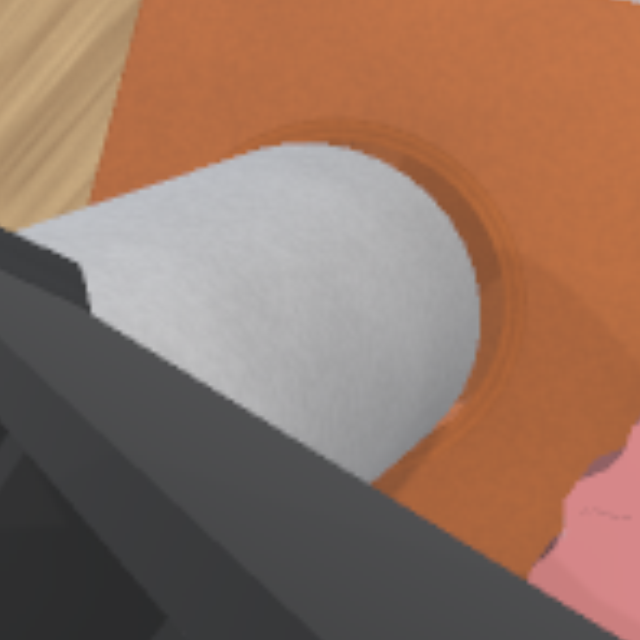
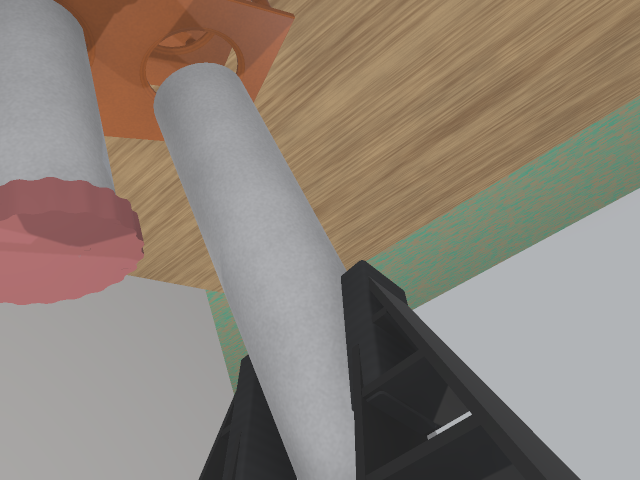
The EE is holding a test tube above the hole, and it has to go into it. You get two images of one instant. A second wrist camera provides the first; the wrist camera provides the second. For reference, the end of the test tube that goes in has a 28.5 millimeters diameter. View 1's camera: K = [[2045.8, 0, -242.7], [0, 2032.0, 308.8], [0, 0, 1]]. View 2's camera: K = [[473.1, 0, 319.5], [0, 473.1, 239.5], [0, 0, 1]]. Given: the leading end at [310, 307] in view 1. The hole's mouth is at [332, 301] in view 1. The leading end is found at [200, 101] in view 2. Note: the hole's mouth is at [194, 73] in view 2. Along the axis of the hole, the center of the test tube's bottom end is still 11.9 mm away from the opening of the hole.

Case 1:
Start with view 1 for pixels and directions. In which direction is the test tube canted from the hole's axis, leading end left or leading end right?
Right

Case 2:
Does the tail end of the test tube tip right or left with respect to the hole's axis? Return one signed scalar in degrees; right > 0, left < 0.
-4

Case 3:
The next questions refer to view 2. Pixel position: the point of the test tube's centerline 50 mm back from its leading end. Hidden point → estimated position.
[258, 224]

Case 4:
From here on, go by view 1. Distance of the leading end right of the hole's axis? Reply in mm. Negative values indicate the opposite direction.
1

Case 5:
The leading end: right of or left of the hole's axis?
Right

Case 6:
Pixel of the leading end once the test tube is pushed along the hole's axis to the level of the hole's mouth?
[342, 294]

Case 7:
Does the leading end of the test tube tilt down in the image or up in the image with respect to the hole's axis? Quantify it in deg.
Up, 5°

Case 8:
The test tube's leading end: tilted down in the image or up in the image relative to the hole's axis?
Up

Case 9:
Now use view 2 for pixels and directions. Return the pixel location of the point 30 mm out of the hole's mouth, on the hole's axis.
[218, 143]

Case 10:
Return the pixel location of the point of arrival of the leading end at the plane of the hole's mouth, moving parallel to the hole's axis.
[191, 75]

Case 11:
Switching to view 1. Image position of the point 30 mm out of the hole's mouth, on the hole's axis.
[240, 339]
